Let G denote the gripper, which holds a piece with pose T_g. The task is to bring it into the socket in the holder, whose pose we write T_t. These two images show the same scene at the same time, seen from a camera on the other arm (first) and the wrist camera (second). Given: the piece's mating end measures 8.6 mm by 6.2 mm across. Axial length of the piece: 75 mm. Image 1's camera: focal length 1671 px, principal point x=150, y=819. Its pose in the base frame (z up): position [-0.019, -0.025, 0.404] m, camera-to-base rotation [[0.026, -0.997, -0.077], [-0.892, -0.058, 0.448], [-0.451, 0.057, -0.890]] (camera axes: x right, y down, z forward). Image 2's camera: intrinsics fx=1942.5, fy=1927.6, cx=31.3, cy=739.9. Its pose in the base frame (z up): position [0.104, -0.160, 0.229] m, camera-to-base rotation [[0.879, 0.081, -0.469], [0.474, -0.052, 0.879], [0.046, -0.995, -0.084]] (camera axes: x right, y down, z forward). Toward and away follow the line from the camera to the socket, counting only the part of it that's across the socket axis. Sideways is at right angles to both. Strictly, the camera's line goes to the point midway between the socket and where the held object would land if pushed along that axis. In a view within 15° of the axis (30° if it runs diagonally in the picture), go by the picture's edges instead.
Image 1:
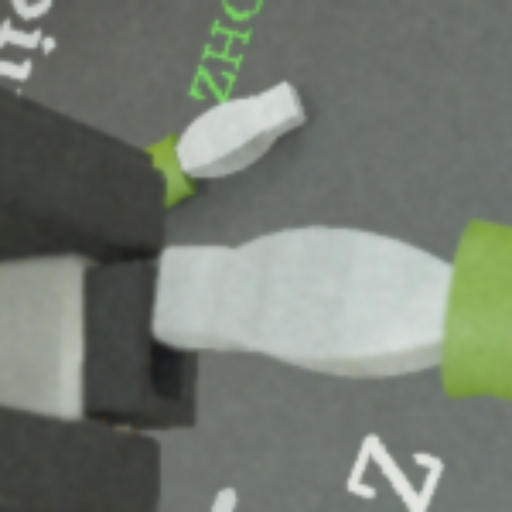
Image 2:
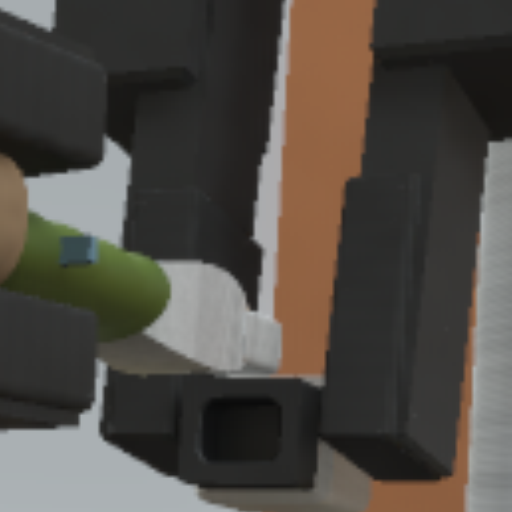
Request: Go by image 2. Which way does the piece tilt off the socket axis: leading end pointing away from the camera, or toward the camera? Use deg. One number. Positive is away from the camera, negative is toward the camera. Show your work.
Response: If it were straight, the piece would be seen about 24° from end-on
It's seen about 31° from end-on
Its tail end leans 31 - 24 = 7° away from the camera, so its leading end points toward the camera
Final answer: -7

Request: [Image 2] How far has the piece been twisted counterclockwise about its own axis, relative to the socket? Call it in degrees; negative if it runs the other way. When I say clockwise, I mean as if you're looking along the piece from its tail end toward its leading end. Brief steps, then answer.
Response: Across its leading end, its midline runs from x=247, y=375 to x=251, y=324
Matched to the socket, that would run from x=247, y=375 to x=251, y=324
So it's rolled about 0°
Final answer: 0
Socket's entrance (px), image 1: x=169, y=346
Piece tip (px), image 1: x=173, y=297
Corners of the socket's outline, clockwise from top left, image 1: x=152, y=290, x=187, y=305, x=185, y=401, x=150, y=389
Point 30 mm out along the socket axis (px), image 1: x=449, y=321
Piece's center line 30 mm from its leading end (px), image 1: x=467, y=310
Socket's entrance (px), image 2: x=238, y=430
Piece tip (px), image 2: x=249, y=349
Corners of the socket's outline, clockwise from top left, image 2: x=202, y=399, x=280, y=398, x=276, y=462, x=198, y=462
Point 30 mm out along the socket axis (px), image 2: x=129, y=391
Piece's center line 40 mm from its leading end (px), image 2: x=47, y=276
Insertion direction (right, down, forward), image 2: [0.47, 0.00, 0.88]
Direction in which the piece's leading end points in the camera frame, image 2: [0.58, 0.02, 0.81]
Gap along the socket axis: 5.1 mm
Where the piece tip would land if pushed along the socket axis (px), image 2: x=265, y=357
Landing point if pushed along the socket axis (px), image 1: x=127, y=302
